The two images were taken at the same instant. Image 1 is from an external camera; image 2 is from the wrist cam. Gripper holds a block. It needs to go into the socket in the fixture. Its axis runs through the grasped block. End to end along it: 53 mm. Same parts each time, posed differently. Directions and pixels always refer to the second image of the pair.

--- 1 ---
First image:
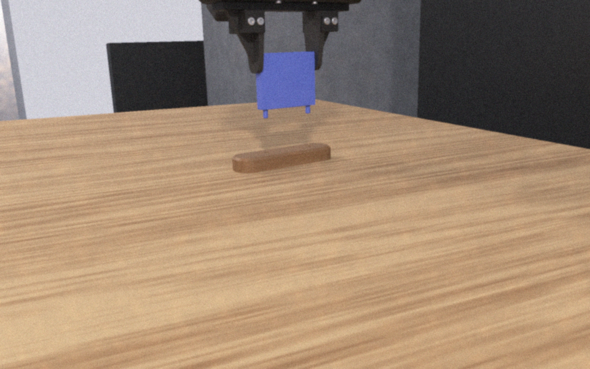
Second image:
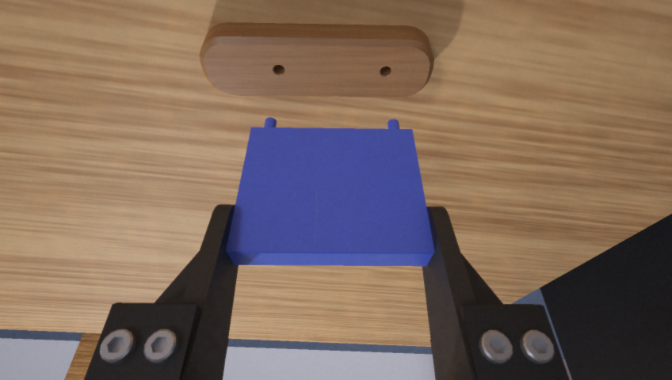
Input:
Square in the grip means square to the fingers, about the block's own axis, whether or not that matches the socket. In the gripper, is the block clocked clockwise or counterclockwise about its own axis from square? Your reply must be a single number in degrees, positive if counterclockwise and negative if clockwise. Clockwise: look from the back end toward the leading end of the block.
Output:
0.0
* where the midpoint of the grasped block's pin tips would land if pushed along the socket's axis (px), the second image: (332, 70)

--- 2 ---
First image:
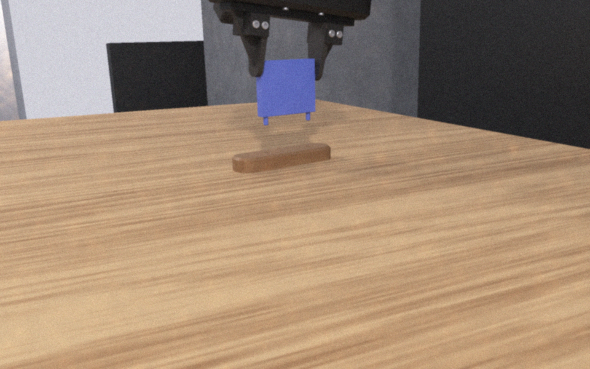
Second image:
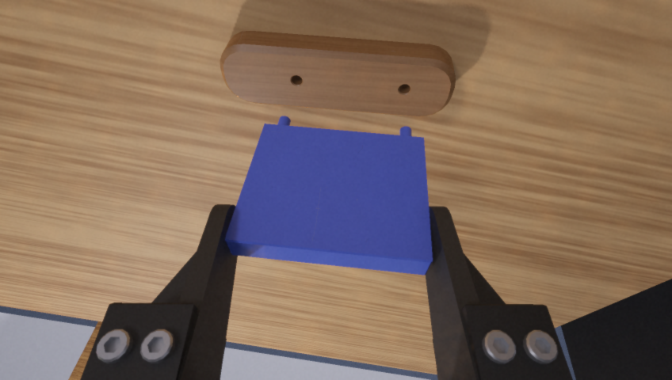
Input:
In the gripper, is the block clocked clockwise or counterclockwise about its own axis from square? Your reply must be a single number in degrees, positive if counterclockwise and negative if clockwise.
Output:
-0.1
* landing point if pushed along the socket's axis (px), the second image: (350, 85)

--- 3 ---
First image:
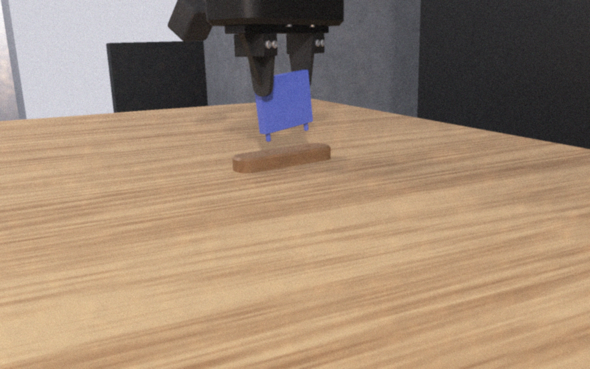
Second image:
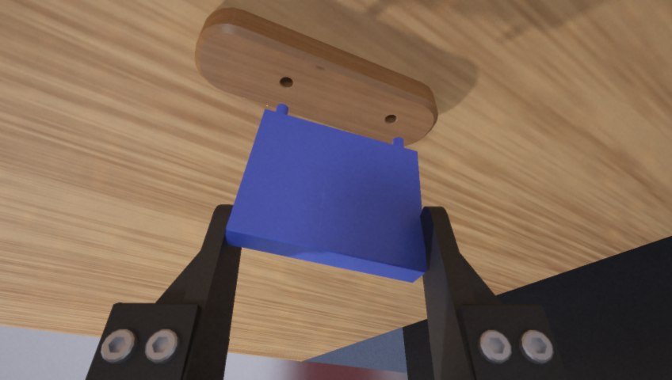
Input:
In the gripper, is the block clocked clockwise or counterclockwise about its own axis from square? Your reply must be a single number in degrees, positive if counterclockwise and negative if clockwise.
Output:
-15.6
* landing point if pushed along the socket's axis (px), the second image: (341, 102)
